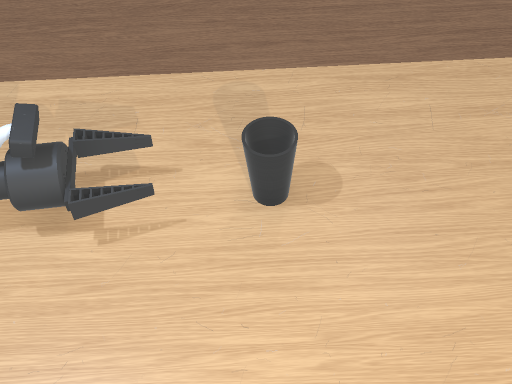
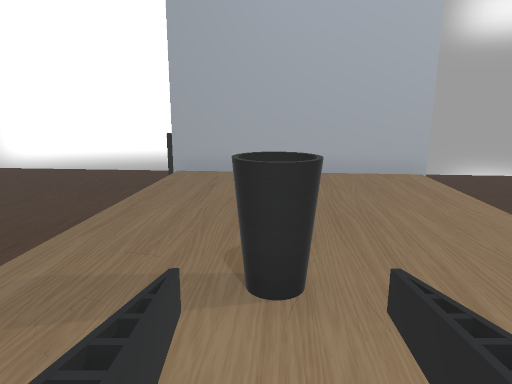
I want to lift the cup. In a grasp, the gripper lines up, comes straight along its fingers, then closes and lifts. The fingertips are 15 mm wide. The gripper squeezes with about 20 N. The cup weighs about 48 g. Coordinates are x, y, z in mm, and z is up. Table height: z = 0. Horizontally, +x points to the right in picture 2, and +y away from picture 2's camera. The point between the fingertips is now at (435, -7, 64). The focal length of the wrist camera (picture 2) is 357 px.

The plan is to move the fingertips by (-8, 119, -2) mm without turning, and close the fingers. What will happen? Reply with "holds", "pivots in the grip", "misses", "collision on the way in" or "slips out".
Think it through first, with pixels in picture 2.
Open fingertips: (205, 203) and (309, 204)
Their height above the table: 62 mm
Way in: a finger hits the cup at (312, 195).
Answer: collision on the way in
